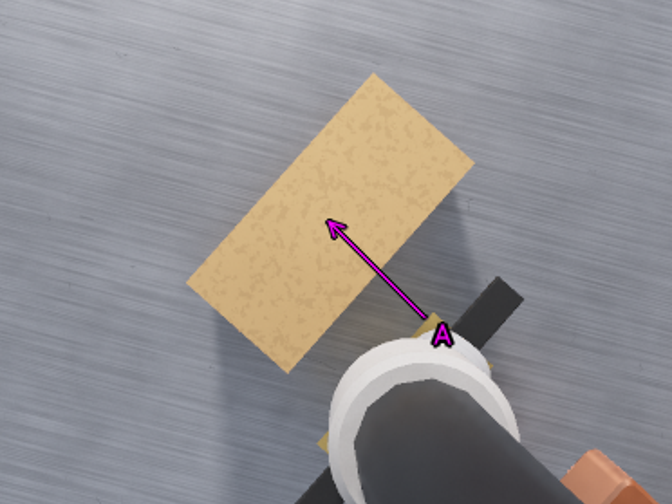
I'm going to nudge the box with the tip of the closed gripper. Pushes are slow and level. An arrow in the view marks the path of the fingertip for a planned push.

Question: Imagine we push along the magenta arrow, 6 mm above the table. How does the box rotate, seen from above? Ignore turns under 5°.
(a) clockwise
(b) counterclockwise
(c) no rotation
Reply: c
